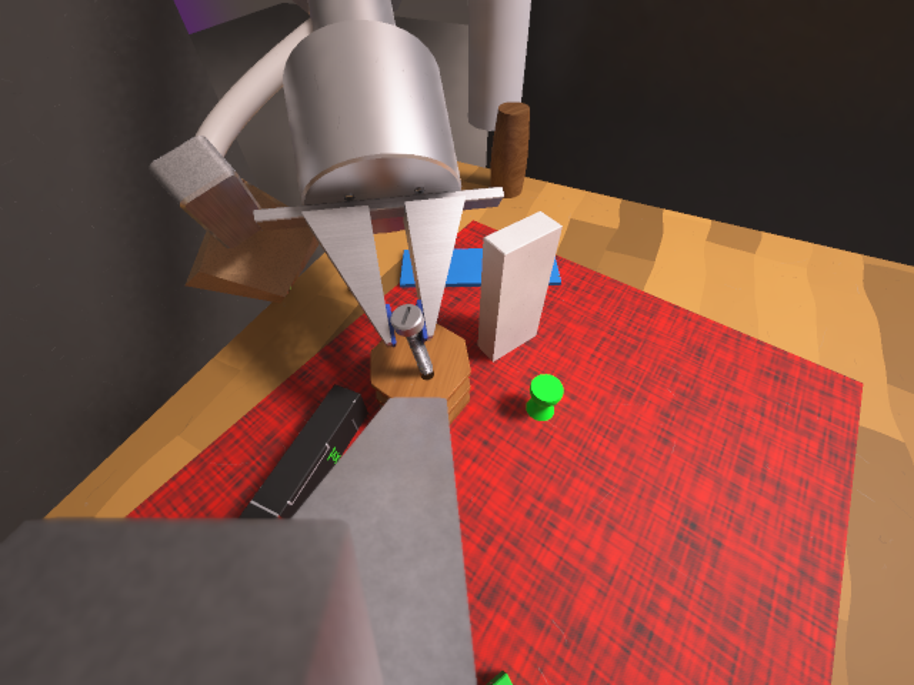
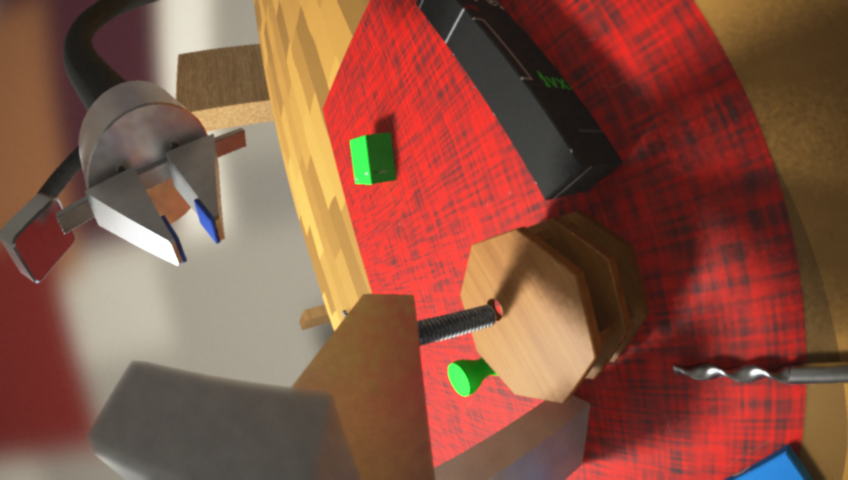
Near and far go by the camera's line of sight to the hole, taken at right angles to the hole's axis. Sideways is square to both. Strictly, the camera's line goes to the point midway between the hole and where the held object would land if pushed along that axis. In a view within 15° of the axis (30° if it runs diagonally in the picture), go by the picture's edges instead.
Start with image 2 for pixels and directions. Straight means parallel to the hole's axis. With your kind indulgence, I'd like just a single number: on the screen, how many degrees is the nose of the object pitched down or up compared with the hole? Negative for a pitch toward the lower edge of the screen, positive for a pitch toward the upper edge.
-7°
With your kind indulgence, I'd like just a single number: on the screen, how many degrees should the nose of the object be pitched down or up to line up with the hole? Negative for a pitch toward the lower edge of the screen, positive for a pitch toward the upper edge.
+7°
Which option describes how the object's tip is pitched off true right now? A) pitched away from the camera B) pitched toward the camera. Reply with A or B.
A
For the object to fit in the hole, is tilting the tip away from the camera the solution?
No
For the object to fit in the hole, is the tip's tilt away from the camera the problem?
Yes
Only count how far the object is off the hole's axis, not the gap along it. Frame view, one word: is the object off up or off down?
down
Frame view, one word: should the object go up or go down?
up
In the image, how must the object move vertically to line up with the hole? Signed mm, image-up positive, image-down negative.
+1 mm
